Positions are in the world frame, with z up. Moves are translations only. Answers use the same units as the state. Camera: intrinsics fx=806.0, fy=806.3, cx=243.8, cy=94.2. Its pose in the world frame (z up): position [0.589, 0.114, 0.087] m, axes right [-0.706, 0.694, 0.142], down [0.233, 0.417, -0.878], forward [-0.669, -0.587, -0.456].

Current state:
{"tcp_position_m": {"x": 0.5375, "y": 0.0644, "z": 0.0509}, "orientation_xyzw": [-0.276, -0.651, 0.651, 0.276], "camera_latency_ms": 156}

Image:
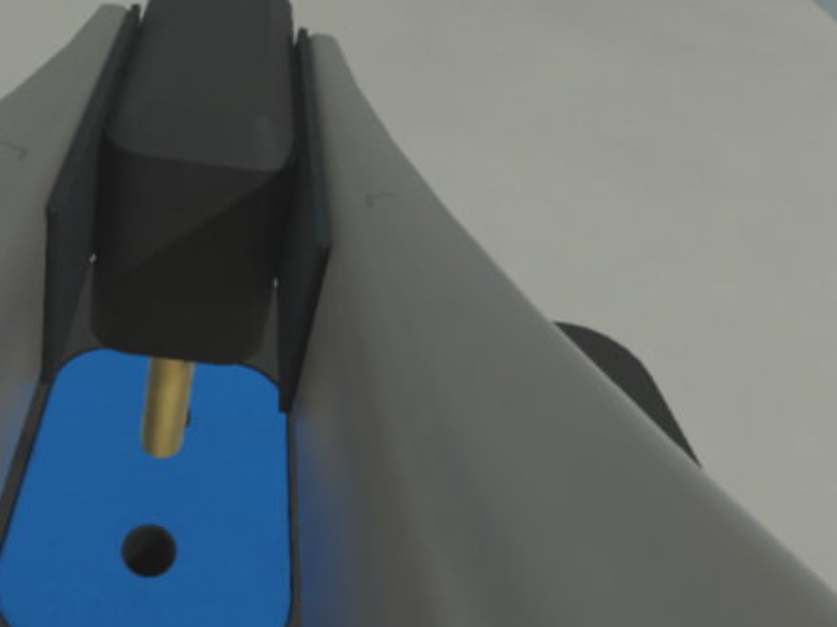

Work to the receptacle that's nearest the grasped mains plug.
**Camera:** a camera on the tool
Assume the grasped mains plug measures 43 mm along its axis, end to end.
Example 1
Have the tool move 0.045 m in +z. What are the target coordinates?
{"x": 0.5375, "y": 0.0644, "z": 0.0959}

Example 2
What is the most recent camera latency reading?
156 ms
